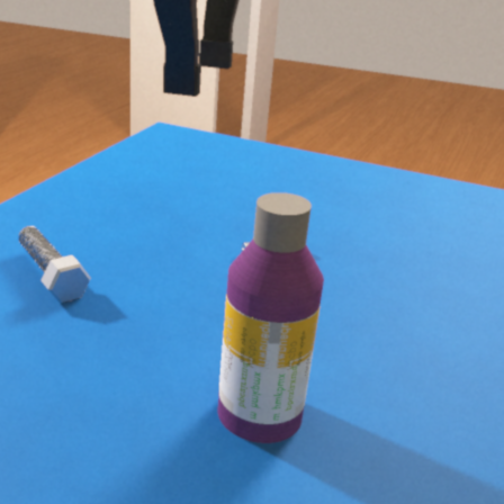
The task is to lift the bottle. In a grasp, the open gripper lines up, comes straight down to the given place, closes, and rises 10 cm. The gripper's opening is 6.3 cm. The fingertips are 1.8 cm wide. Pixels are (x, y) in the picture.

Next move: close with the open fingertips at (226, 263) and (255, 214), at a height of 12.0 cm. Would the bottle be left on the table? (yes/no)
yes
